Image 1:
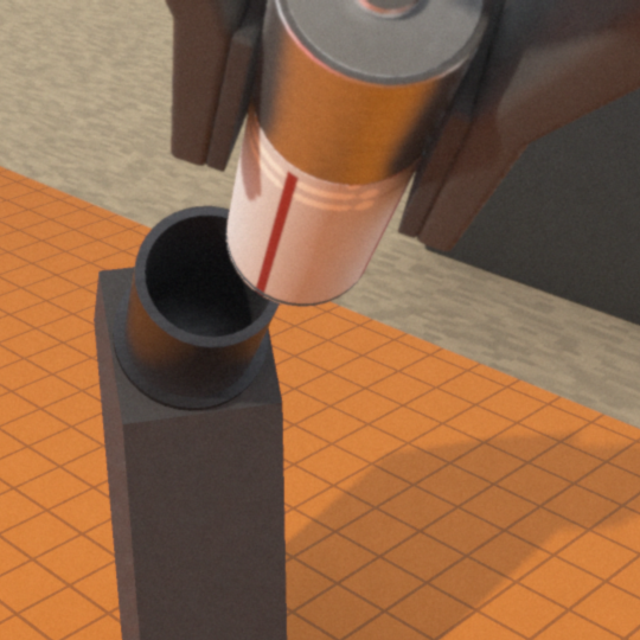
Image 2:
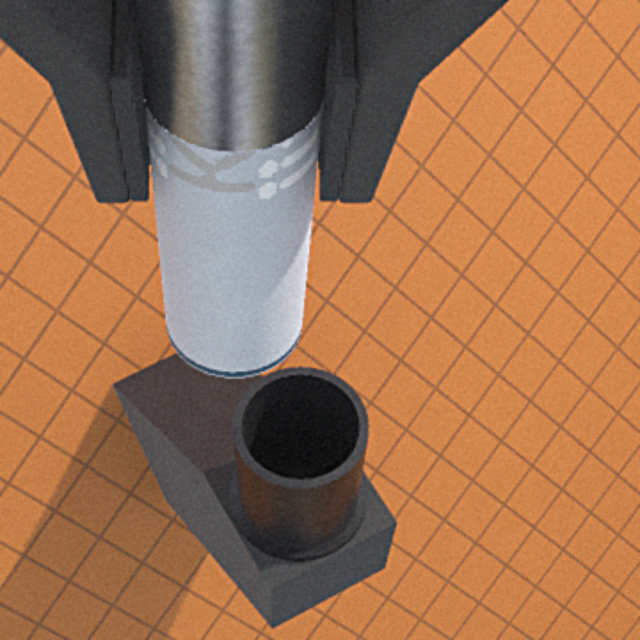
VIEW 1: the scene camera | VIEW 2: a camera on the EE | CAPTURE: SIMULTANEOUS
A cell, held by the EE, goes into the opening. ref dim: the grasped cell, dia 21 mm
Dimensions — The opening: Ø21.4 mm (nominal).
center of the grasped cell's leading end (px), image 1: (299, 237)
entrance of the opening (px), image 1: (210, 275)
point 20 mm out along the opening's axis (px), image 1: (225, 228)
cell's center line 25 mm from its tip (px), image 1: (322, 169)
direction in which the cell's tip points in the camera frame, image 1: [-0.11, 0.27, 0.96]
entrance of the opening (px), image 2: (300, 425)
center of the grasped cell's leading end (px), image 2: (234, 322)
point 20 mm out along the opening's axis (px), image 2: (302, 369)
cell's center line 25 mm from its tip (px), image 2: (234, 210)
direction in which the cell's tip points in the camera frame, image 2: [0.00, 0.46, 0.89]
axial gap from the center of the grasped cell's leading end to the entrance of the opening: 31.1 mm
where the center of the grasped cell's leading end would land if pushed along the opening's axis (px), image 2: (241, 416)
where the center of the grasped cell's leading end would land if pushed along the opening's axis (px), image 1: (266, 308)

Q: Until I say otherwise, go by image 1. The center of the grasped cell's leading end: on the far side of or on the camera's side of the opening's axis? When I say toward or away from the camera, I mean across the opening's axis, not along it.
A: camera's side

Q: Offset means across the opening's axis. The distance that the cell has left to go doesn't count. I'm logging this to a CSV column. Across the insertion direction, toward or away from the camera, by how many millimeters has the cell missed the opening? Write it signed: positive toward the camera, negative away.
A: 1.9

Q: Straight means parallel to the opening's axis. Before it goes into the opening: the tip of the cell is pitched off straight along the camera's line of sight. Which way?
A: Away from the lens

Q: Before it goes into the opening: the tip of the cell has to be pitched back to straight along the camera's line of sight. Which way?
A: Toward the lens

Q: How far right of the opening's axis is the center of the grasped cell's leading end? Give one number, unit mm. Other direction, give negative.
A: 10.7

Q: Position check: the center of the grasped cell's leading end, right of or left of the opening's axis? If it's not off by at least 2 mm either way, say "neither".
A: right
